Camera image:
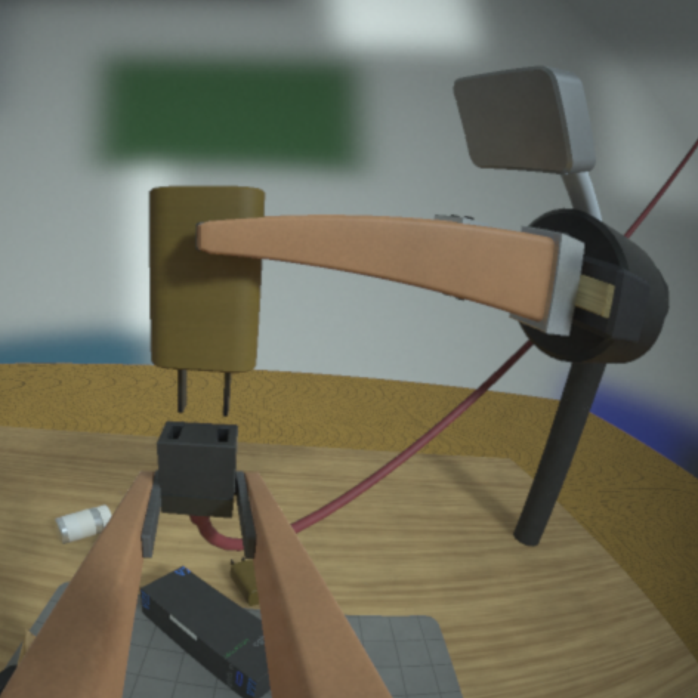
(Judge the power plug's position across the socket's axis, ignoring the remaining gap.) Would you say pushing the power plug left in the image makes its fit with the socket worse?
No

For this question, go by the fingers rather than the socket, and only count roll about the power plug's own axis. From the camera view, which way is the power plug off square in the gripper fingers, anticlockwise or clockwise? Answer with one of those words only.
clockwise

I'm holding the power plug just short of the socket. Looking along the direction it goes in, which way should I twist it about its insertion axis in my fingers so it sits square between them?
Counterclockwise

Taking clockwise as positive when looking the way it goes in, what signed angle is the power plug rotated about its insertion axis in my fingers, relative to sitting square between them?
20°

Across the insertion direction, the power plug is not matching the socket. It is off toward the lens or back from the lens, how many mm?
Back from the lens, 10.8 mm.
